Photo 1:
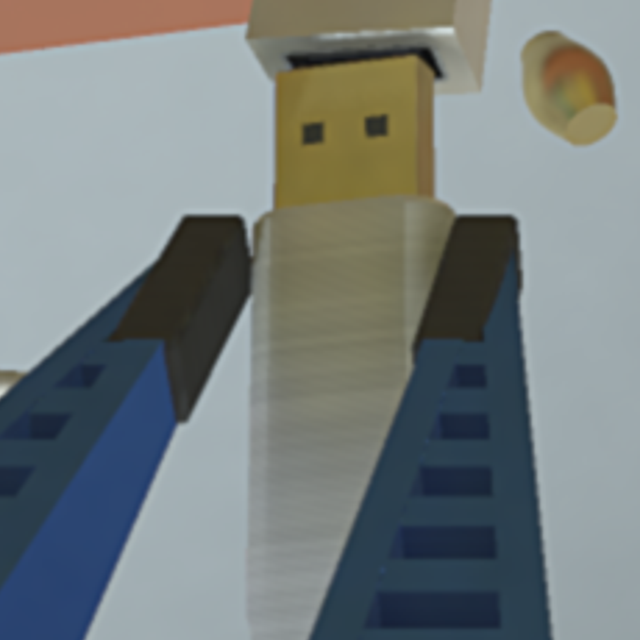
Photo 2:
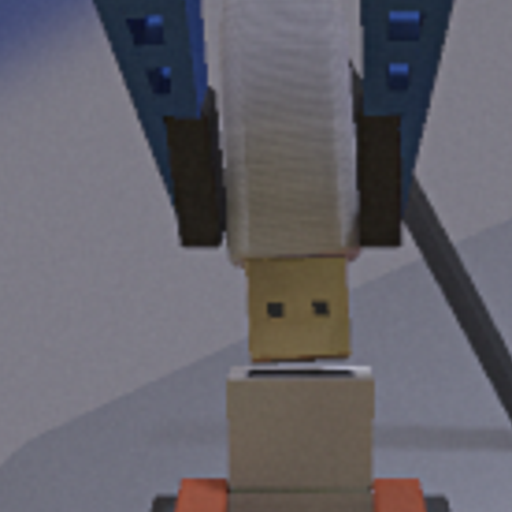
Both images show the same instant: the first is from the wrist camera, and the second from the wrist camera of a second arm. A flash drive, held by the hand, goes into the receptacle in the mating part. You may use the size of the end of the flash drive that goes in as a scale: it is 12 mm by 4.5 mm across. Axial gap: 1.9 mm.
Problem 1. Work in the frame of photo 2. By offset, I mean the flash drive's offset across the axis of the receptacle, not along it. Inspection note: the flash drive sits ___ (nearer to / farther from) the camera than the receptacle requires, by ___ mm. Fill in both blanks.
Nearer to, 2.2 mm

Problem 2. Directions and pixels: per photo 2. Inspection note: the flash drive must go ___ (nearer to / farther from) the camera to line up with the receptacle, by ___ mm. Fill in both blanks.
Farther from, 2.2 mm

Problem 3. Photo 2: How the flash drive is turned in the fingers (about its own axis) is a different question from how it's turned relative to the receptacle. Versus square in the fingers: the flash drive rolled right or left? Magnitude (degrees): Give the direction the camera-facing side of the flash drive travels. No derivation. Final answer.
7° right

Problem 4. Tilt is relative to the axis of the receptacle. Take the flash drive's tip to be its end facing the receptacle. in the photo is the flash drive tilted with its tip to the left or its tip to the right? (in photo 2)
right

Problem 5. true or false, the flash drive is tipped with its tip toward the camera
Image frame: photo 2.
true
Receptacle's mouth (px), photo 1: (365, 66)
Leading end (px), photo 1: (354, 70)
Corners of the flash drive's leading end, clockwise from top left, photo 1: (273, 70), (416, 53), (434, 70), (295, 87)
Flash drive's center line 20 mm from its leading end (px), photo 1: (355, 312)
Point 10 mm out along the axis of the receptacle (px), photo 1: (349, 170)
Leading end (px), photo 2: (300, 360)
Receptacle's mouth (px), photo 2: (300, 373)
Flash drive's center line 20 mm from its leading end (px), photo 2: (291, 196)
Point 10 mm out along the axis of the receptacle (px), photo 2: (300, 290)
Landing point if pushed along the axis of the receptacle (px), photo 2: (300, 376)
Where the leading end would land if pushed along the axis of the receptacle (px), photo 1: (357, 51)

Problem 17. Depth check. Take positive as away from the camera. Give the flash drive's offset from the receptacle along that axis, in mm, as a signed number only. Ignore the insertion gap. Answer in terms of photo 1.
-2.1

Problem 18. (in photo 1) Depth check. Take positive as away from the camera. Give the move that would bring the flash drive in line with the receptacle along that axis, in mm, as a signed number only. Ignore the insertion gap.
+2.1

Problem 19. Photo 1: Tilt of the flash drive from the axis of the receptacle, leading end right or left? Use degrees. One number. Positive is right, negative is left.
-8

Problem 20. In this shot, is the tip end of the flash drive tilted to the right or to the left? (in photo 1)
It's tilted to the left.

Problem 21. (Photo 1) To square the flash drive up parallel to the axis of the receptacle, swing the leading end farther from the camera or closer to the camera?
Farther

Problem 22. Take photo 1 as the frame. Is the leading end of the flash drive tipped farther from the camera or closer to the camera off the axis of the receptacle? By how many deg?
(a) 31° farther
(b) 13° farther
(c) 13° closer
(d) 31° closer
c
